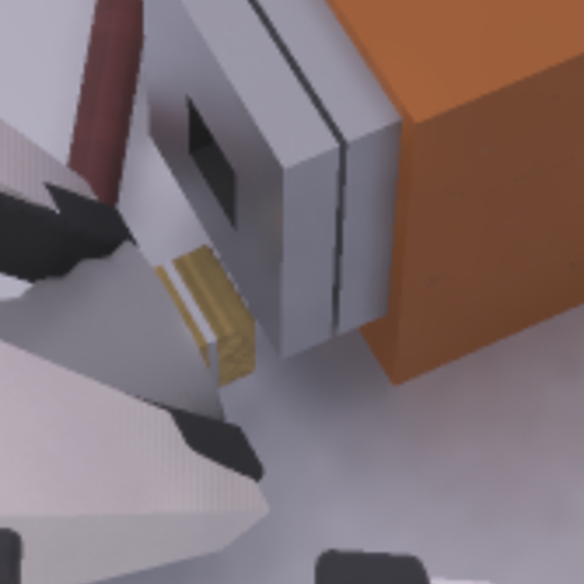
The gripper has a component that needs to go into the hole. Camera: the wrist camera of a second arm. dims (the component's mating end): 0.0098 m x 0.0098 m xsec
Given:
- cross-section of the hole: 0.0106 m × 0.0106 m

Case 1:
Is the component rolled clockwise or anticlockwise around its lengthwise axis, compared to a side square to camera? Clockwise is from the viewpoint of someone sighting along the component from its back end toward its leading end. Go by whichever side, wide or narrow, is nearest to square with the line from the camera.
Anticlockwise

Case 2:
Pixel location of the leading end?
(232, 307)

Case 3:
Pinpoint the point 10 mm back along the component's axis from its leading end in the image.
(141, 348)

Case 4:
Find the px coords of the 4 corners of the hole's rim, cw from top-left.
(187, 93), (236, 174), (236, 233), (189, 153)

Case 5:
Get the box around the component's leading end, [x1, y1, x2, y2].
[210, 246, 255, 367]

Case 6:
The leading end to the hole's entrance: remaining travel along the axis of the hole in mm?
3 mm

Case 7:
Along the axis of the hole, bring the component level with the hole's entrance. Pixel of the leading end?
(264, 293)

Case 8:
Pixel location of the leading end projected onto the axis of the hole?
(180, 177)
